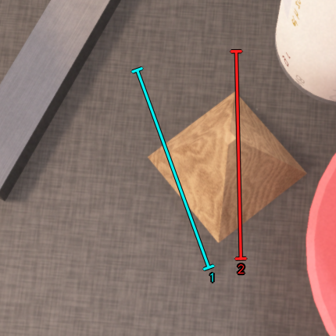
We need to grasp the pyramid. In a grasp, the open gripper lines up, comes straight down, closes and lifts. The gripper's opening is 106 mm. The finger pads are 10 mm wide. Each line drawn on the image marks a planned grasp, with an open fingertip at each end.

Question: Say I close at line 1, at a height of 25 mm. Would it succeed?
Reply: No.
